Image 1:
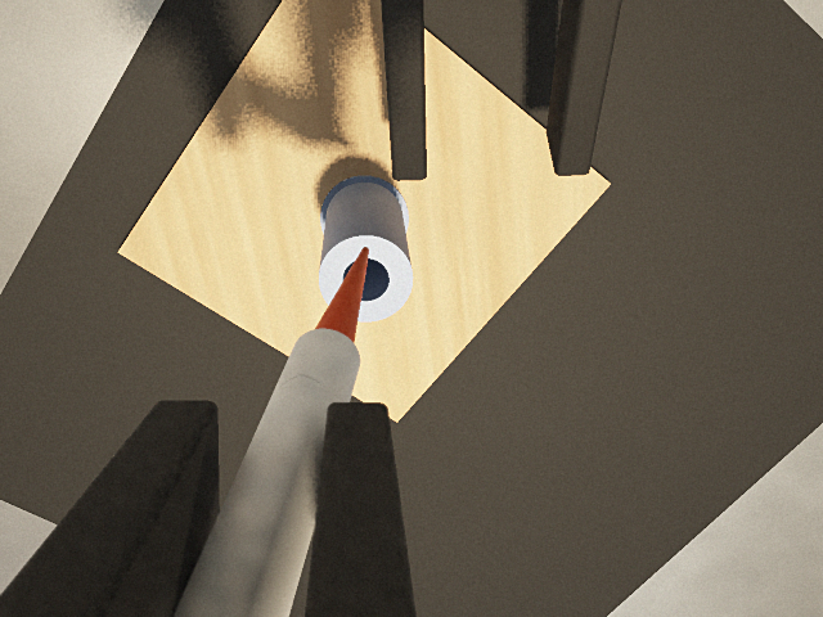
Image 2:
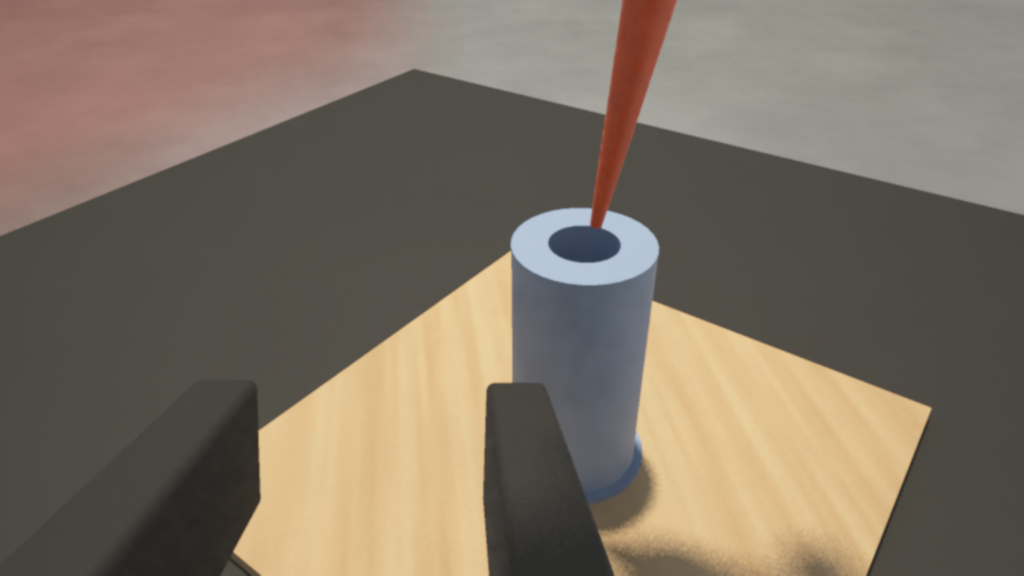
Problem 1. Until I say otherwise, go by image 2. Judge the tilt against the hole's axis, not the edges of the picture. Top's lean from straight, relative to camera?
4° away from the camera.
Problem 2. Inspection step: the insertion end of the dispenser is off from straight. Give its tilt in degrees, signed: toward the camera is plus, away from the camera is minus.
4°
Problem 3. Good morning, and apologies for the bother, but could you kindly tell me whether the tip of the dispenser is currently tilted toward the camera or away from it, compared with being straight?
Toward
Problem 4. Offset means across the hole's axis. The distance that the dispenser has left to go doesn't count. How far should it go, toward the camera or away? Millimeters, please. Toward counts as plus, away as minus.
-14 mm
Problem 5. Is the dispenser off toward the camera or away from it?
toward
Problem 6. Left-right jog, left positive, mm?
2 mm
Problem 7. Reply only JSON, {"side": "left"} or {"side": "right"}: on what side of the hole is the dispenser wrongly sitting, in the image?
{"side": "right"}
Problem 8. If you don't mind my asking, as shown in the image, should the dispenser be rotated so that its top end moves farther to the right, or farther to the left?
Its top end should move 9° farther to the left.
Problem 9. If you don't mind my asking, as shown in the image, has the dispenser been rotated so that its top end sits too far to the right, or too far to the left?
Its top end sits 9° too far to the right.
